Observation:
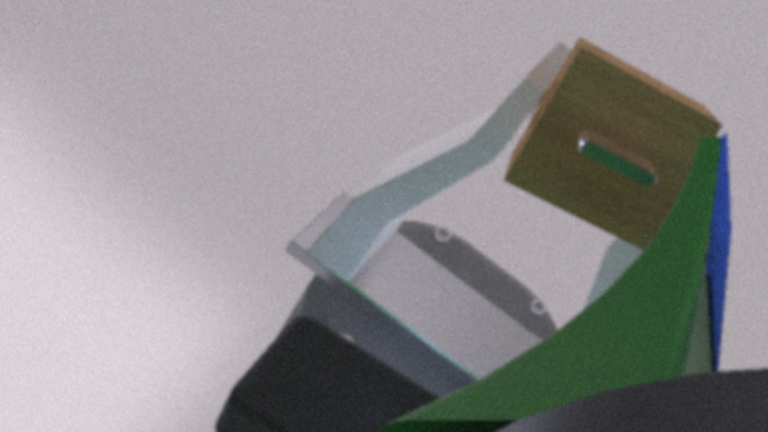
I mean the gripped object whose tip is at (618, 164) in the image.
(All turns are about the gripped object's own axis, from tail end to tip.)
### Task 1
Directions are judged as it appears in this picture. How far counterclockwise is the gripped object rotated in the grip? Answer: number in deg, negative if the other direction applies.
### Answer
9.6
